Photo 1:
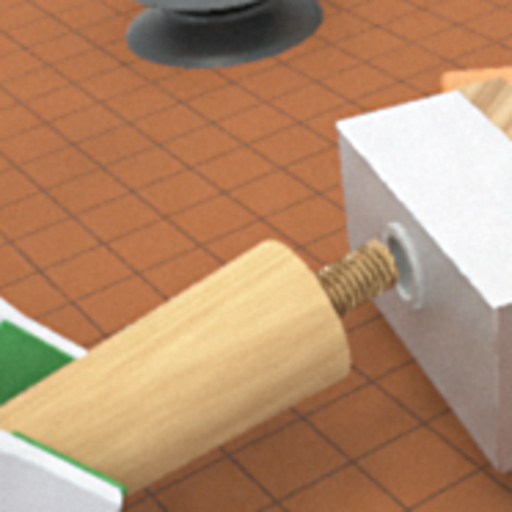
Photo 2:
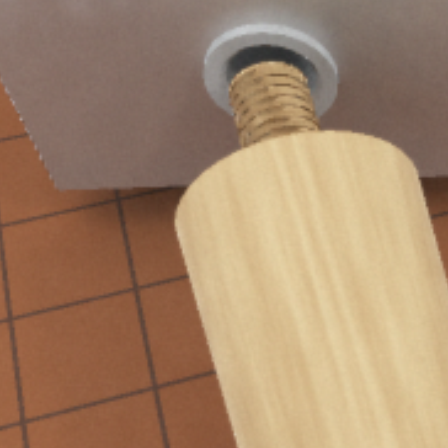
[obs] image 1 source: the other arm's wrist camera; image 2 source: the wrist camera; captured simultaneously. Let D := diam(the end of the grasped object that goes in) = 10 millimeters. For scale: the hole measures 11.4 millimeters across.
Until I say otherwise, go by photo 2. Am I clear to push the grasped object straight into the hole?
Not yet. Tilt the grasped object's rear end 15° left and 4° closer to the camera, pivoting on its tip. Shift the grasped object 2 mm farther from the camera. Then slide it straight in.
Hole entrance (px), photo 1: (399, 267)
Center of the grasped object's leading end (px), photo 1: (384, 262)
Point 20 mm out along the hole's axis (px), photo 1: (300, 296)
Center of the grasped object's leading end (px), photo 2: (267, 86)
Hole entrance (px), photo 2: (271, 82)
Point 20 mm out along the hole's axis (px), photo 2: (264, 203)
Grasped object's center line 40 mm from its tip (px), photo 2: (344, 364)
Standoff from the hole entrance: 3 mm
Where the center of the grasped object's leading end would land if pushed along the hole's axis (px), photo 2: (268, 70)
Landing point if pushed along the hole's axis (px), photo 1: (398, 258)
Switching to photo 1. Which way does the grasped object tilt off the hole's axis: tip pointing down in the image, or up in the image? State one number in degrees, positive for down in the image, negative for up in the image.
-13
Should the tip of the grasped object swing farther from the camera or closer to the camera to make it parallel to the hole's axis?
Closer
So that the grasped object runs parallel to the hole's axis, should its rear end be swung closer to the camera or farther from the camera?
Farther
